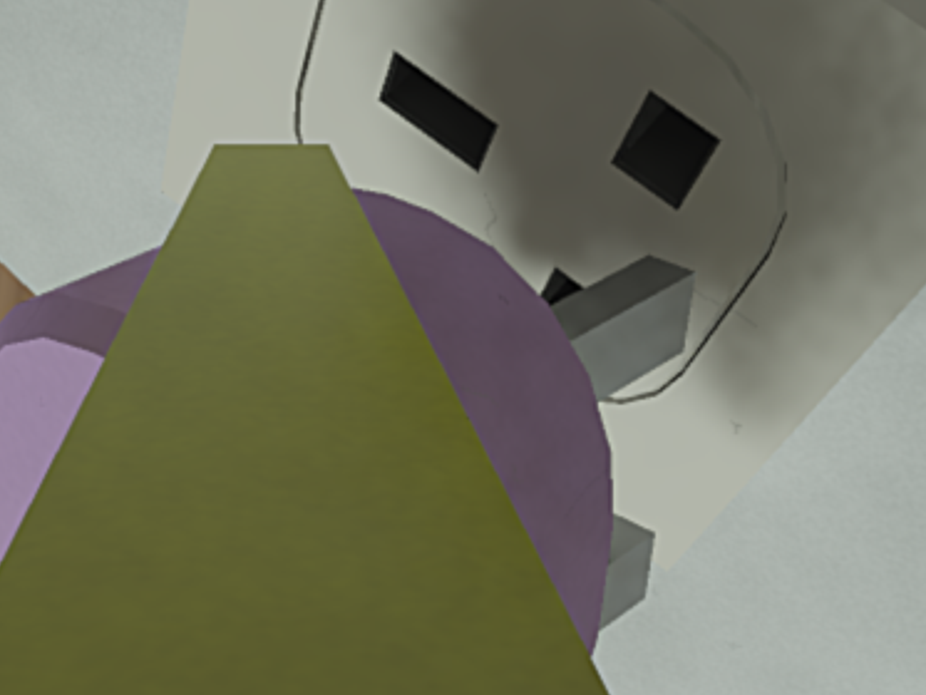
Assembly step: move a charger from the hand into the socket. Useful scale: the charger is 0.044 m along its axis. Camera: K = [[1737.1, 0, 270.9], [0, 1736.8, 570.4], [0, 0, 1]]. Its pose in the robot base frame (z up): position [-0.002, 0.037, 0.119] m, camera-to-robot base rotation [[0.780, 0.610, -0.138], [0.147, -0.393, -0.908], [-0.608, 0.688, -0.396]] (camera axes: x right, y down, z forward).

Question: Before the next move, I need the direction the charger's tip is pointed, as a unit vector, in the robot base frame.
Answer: [0.22, -0.26, -0.94]
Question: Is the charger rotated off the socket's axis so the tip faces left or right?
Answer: Right
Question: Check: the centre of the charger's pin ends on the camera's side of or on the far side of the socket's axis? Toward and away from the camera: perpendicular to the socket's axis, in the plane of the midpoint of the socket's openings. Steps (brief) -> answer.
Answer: Tip at (549, 389), socket at (513, 168)
Gap along the axis ≈ 8.8 mm
Pushed straight in, it lands at (609, 318)
Its miss has a component of 49.8 px away from the camera
Scale that way ≈ 7.96 px/mm
Offset = 49.8 / 7.96 = 6.3 mm
=> Far side
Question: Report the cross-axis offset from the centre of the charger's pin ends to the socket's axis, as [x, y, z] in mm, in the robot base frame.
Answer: [-12.4, 8.2, 0.0]
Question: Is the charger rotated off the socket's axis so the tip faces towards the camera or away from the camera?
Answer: Away
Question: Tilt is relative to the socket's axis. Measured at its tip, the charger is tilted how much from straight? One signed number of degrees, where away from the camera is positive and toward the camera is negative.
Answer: +13°
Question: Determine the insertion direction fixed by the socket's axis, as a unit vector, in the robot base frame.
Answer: [0.00, 0.00, -1.00]
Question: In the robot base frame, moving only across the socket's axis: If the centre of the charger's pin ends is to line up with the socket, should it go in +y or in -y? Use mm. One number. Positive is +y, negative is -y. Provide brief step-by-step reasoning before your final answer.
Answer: Move right ≈ -13.5 mm, along [0.99, -0.15, 0.00]
Move away from the camera ≈ -6.3 mm, along [-0.15, -0.99, 0.00]
y: -13.5 × -0.15 + -6.3 × -0.99 = 8.3 mm
=> 8.3
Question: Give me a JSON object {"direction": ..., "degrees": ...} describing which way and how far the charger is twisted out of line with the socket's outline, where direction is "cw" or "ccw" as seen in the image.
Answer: {"direction": "ccw", "degrees": 27}
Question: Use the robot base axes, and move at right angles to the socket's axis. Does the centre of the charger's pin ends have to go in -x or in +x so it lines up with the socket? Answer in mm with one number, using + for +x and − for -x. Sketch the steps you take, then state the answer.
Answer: Move right ≈ -13.5 mm, along [0.99, -0.15, 0.00]
Move away from the camera ≈ -6.3 mm, along [-0.15, -0.99, 0.00]
x: -13.5 × 0.99 + -6.3 × -0.15 = -12.4 mm
=> -12.4
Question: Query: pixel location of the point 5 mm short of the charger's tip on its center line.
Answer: (509, 412)
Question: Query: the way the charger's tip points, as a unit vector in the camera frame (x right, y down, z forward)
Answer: [0.71, -0.41, 0.58]
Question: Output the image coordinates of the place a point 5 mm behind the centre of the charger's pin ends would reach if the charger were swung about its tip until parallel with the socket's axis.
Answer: (514, 431)
